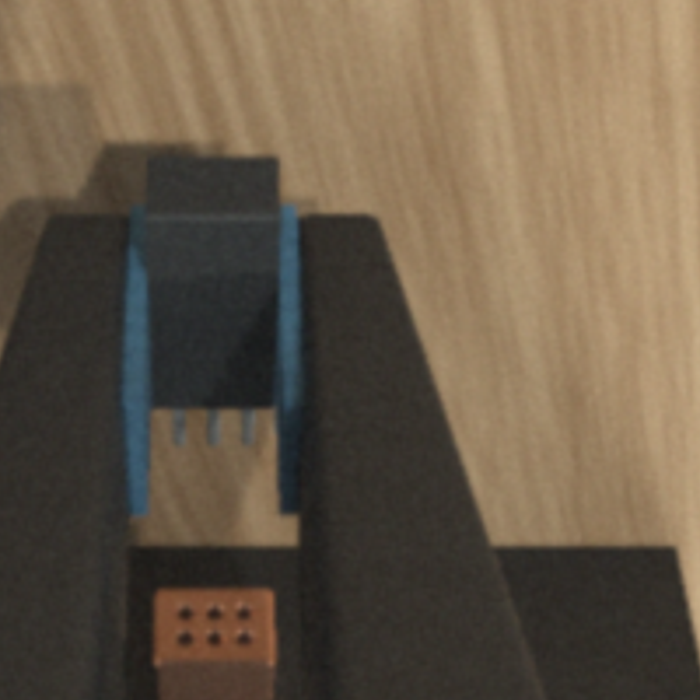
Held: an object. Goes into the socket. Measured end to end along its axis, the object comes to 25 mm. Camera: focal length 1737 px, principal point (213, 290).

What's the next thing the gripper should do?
It's lined up and straight, so guide it straight in.
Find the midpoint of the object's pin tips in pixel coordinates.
(213, 427)
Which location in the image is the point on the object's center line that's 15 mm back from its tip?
(213, 291)
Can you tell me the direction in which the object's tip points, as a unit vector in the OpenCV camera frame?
[0.00, 0.68, 0.74]
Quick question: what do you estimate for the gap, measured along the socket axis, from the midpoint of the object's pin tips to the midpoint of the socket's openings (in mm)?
27.7
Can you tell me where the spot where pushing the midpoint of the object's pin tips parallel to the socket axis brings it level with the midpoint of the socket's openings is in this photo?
(213, 624)
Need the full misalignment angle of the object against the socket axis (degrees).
0.1
